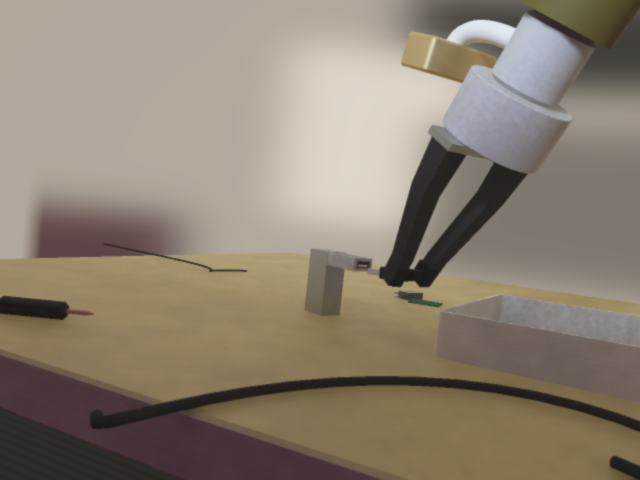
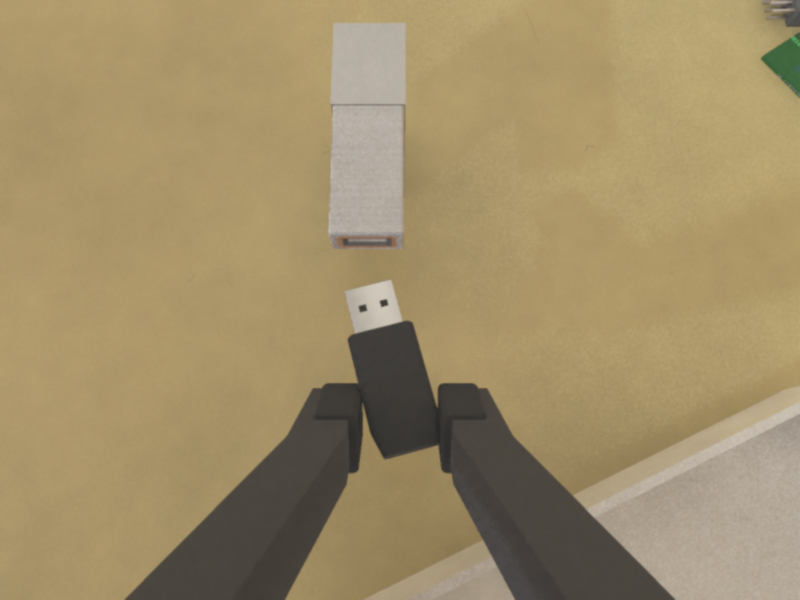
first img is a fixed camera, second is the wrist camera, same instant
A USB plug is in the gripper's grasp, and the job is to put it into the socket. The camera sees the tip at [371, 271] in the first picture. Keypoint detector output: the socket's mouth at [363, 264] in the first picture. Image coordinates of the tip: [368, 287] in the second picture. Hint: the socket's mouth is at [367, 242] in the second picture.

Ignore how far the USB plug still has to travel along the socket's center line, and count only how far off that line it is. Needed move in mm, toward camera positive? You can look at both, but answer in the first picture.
0.8 mm
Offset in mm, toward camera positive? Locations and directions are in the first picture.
-0.8 mm
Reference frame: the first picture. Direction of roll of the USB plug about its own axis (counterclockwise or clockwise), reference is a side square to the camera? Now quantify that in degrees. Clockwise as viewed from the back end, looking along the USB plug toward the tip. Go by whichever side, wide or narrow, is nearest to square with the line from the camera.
4 degrees counterclockwise
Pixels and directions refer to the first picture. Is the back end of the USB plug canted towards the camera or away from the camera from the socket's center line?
away
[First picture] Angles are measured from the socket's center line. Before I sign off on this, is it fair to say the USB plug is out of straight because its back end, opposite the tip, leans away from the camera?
Yes
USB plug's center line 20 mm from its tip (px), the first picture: [393, 273]
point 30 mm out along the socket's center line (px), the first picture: [388, 270]
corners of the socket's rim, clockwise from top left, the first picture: [357, 261], [369, 262], [369, 268], [356, 267]
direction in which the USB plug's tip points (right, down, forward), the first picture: [-0.76, -0.05, 0.64]
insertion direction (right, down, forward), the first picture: [-0.57, -0.10, 0.82]
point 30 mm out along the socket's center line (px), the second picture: [365, 361]
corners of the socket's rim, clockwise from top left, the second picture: [341, 238], [391, 238], [392, 245], [343, 245]
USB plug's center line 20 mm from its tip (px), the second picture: [388, 363]
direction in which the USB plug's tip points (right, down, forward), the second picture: [-0.26, -0.91, 0.33]
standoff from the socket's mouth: 10.9 mm
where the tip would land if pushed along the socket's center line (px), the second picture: [369, 247]
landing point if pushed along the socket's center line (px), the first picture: [363, 269]
